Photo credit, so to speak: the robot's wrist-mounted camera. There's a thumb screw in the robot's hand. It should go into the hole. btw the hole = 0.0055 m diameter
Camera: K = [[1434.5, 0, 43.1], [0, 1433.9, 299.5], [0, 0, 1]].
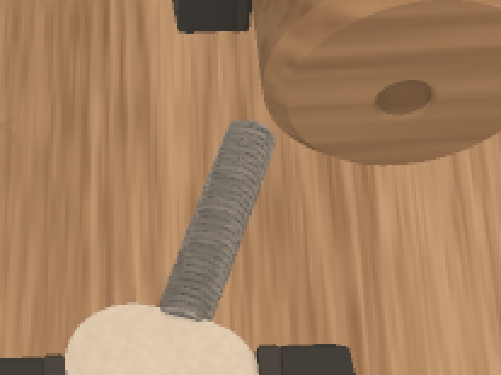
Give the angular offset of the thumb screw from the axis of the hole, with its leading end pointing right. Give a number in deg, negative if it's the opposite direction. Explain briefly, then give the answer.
Leading end at (251, 136)
20 mm back along its center line: (189, 301)
If it were straight, that would be at (272, 318)
The difference has a component of 78.3 px left
At about 11.54 px/mm, that's 78.3 / 11.54 = 6.8 mm
Its tail end leans asin(6.8 / 20) = 20° that way, so its leading end points right
Answer: 20

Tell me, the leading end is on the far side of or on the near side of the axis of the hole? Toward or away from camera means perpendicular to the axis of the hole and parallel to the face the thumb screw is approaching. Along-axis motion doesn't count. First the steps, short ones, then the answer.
Leading end at (251, 136), hole at (404, 100)
Gap along the axis ≈ 7.2 mm
Pushed straight in, it lands at (244, 77)
Its miss has a component of 50.6 px to the near side
Scale that way ≈ 6.4 px/mm
Offset = 50.6 / 6.4 = 7.9 mm
Answer: Near side

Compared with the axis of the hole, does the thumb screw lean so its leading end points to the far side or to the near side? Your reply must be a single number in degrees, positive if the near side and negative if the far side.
-8

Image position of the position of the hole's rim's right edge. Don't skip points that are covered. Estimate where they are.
(432, 95)

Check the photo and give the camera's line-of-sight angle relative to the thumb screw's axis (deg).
49°
